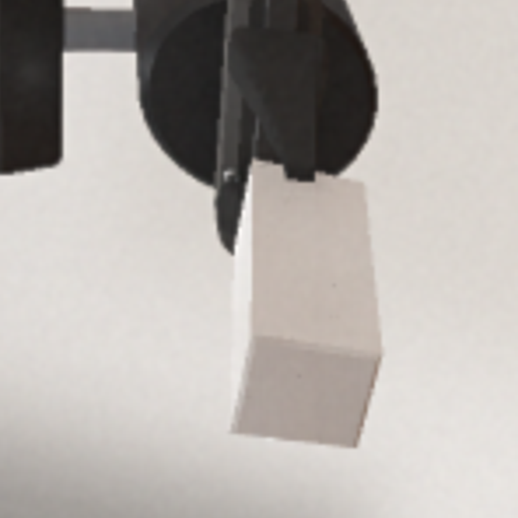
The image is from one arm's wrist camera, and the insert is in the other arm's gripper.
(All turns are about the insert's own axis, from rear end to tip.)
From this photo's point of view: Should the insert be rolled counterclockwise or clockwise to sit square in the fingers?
Counterclockwise
